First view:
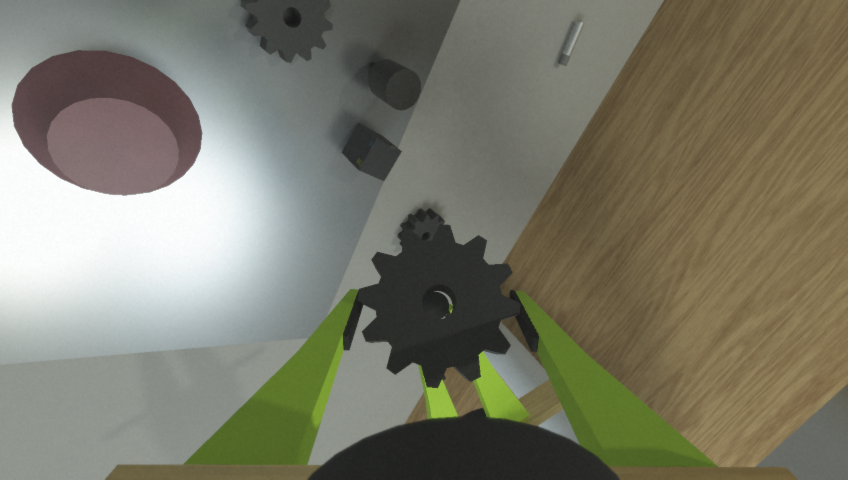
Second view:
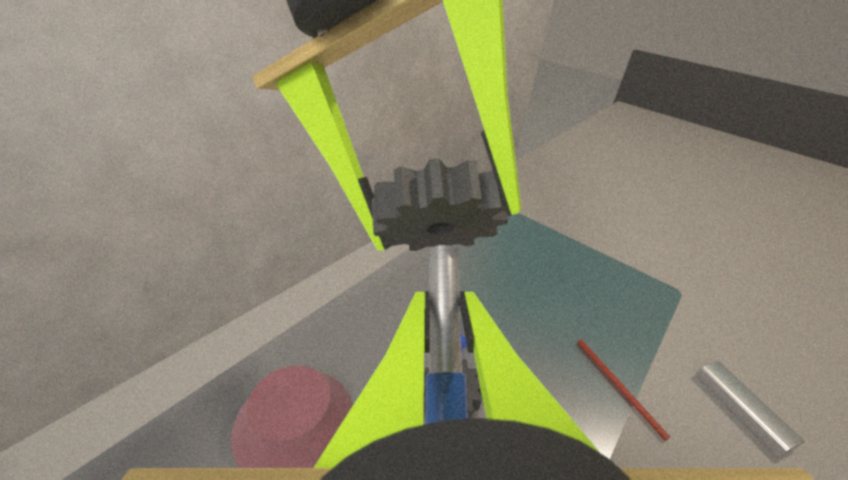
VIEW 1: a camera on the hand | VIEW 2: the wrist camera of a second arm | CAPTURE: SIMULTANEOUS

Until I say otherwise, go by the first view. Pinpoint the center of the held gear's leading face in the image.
(437, 306)
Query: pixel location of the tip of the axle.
(435, 305)
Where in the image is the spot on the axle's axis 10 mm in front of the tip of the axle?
(437, 300)
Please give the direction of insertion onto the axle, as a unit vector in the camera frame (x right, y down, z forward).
[-0.06, 0.36, 0.93]
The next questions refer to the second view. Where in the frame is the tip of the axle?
(443, 250)
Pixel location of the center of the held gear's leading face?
(440, 228)
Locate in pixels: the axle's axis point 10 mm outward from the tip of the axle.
(442, 229)
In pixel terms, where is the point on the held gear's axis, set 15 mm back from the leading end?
(437, 197)
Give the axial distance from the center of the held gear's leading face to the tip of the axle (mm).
9.6 mm
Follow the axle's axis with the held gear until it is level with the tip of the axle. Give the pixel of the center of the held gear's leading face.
(440, 249)
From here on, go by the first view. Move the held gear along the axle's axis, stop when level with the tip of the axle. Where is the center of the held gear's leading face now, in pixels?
(435, 311)
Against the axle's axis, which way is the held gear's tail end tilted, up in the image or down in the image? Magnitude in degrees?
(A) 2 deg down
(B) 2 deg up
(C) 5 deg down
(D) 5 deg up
C
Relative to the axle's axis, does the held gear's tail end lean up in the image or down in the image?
down
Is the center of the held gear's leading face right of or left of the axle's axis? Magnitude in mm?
0.0 mm
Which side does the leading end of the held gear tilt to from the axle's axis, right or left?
right
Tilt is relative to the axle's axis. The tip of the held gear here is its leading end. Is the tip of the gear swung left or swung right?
It's swung right.
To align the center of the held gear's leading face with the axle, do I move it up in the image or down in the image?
up
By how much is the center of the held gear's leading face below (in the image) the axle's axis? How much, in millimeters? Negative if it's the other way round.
2.4
